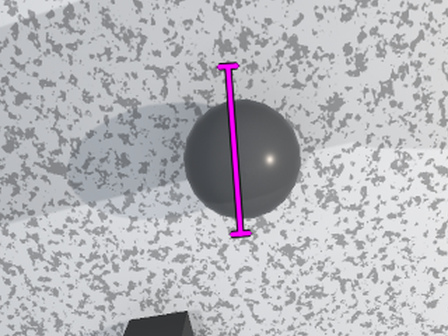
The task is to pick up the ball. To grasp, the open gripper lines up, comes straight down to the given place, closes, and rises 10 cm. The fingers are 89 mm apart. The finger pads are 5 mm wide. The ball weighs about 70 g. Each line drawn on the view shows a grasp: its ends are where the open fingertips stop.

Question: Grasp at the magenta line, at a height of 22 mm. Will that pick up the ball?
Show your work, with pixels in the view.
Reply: Open fingertips: [227, 66] and [240, 233]
Way in: clear.
The fingers overlap it by 38 mm from their tips.
Width at the pads: 59 mm
Once gripped, the pads press on it head-on.
Weight: about 70 g
Center of mass: [242, 160], 5 mm horizontally from the middle of where it's gripped
The pads can hold that.
Answer: Yes
